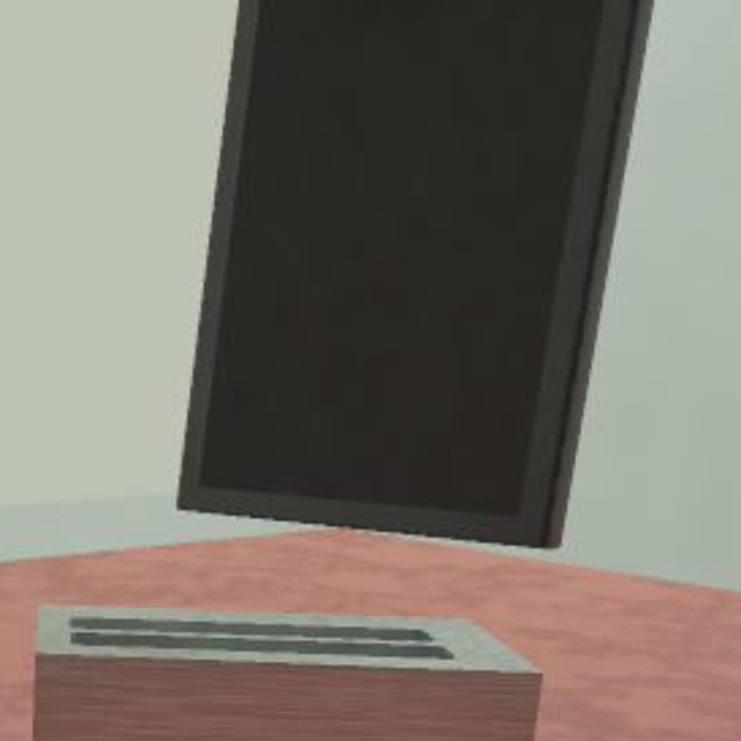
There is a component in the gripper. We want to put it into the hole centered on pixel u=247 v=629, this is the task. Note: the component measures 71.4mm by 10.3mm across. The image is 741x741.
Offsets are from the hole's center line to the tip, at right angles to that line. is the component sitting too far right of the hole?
yes
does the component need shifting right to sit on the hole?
no
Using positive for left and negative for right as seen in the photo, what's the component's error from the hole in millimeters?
-18.3 mm
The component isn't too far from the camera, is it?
No, it isn't.
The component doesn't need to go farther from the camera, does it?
Yes, it does.
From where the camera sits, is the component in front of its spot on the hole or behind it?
in front
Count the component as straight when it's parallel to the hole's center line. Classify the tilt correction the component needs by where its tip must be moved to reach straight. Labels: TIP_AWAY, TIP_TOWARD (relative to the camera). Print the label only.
TIP_AWAY
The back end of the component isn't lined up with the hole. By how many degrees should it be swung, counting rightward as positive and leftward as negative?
-3°
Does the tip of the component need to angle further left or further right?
Further right
